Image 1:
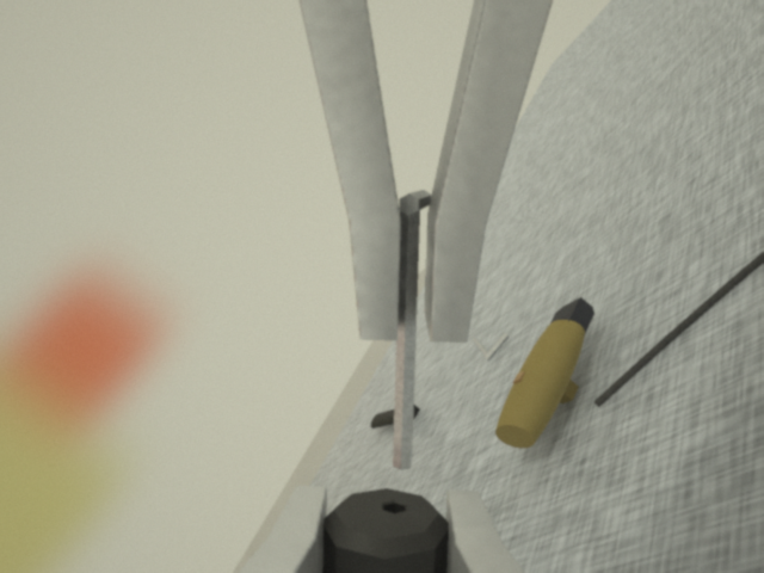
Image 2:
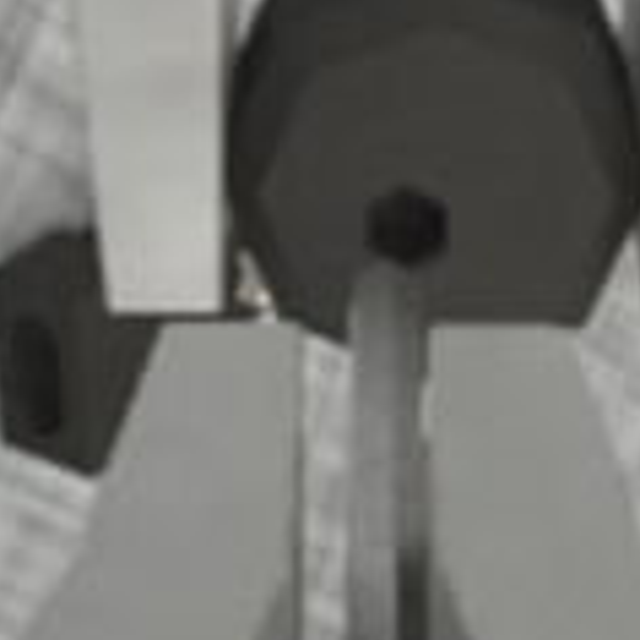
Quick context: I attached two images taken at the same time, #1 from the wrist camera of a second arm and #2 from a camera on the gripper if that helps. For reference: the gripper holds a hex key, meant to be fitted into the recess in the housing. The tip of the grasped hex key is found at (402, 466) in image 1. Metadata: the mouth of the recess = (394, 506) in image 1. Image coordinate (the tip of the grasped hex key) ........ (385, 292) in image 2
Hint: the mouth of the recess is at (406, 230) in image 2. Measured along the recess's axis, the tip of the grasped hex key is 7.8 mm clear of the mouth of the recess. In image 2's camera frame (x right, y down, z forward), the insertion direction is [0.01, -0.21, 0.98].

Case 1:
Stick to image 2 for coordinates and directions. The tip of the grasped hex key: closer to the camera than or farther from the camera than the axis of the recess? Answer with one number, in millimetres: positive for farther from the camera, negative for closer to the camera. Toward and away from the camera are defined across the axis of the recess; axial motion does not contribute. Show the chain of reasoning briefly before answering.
Image 2: tip at (385, 292), recess at (406, 230)
Image 1: tip at (402, 466), recess at (394, 506)
Let g be the gap along the axis, d the offset away from image 2's camera, and s the offset to the right in image 2
s ≈ -1.1 mm
In image 2 it looks 2.9 mm out along the axis: 0.41 g + 0.91 d + 0.01 s = 2.9
In image 1 it looks 6.8 mm out along the axis: 0.89 g + 0.46 d - 0.02 s = 6.8
Solving: g = 7.8 mm, d = -0.3 mm
Answer: -0.3

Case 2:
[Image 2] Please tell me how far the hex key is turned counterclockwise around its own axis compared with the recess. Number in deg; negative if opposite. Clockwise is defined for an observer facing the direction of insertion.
-10

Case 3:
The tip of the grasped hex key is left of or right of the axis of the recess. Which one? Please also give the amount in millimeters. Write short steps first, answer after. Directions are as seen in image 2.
Tip at (385, 292), recess at (406, 230)
Gap along the axis ≈ 7.8 mm
Pushed straight in, it lands at (385, 224)
Its miss has a component of 21.5 px left
Scale that way ≈ 19.69 px/mm
Offset = 21.5 / 19.69 = 1.1 mm
Answer: 1.1 mm left
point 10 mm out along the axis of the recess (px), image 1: (396, 453)
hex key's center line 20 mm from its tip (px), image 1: (405, 354)
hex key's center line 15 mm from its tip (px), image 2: (386, 442)
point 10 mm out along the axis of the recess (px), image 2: (408, 319)
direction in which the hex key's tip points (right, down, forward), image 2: [0.01, -0.21, 0.98]
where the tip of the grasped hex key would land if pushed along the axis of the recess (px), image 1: (401, 507)
